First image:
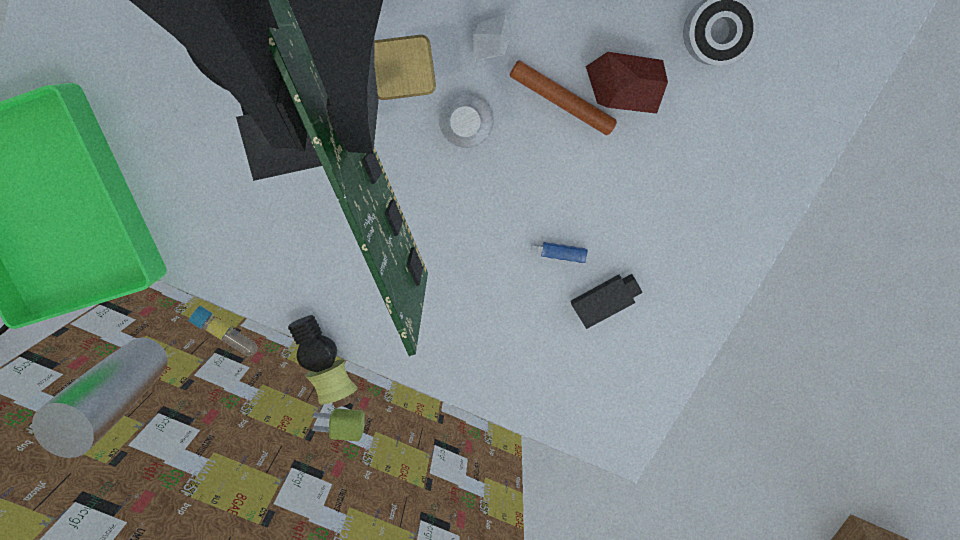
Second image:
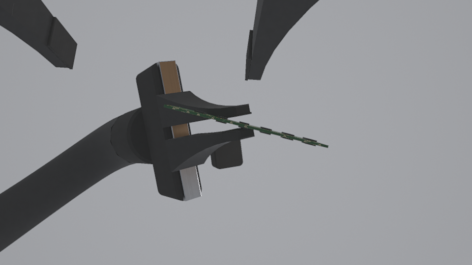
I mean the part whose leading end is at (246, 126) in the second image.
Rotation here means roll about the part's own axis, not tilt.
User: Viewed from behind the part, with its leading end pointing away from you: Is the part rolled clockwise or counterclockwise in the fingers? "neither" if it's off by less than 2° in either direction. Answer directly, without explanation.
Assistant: Counterclockwise
